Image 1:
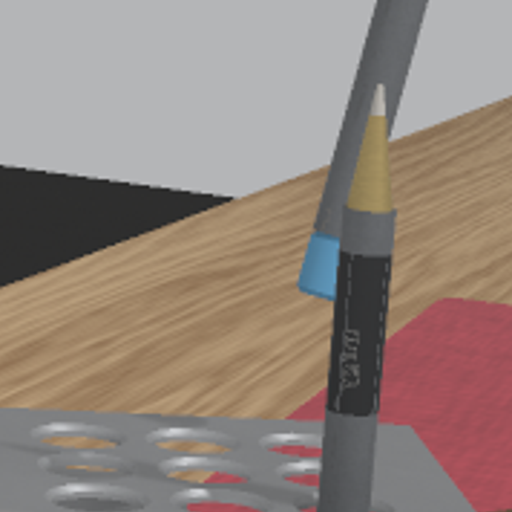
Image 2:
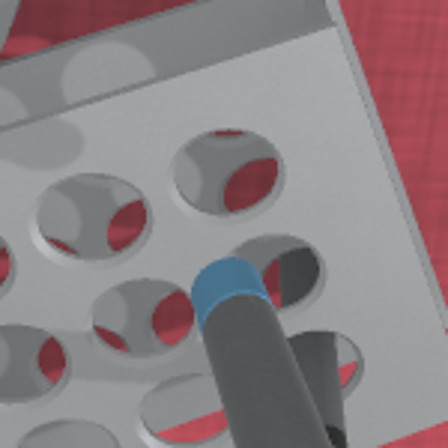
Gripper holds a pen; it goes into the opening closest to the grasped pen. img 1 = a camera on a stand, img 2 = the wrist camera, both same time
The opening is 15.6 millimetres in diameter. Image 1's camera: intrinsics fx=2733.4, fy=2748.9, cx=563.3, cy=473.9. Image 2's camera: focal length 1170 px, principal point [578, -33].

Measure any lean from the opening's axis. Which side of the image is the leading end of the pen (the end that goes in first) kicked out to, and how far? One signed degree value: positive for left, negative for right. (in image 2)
9.3°

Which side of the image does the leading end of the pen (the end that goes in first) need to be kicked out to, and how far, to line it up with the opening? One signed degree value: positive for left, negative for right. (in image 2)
-9.3°

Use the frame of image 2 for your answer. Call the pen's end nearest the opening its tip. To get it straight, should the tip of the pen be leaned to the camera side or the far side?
Lean it 10.3° to the camera side.

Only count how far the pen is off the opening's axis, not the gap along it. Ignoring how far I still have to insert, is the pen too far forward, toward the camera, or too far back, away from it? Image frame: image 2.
It's too far forward.

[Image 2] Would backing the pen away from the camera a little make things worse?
No
